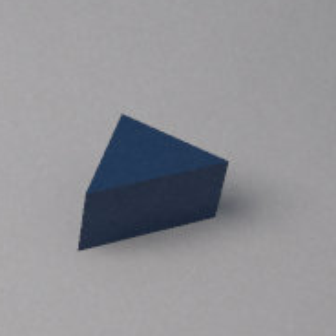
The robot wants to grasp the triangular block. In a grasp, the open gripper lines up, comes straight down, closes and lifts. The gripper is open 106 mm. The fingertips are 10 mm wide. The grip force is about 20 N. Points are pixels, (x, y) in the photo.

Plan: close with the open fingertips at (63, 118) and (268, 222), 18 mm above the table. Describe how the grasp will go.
It's held firmly, and lifts cleanly.
